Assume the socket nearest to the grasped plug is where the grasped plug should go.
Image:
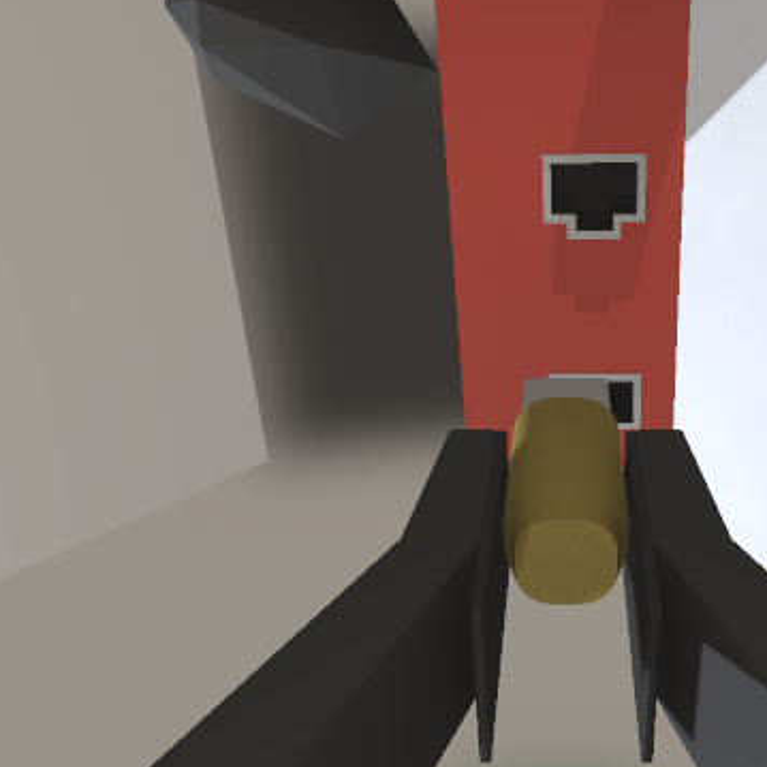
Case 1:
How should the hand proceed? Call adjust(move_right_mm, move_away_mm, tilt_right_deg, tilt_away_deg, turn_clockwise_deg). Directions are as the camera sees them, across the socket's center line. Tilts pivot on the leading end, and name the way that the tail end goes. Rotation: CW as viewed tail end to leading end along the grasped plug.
adjust(4.3, 3.1, -2, -1, -1)
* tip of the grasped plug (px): (566, 398)
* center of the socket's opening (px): (594, 401)
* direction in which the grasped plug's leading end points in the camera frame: [0.00, -0.49, 0.87]
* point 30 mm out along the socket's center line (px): (592, 492)
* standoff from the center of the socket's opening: 7.1 mm
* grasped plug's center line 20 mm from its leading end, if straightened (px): (560, 457)
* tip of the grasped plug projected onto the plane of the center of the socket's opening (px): (567, 380)
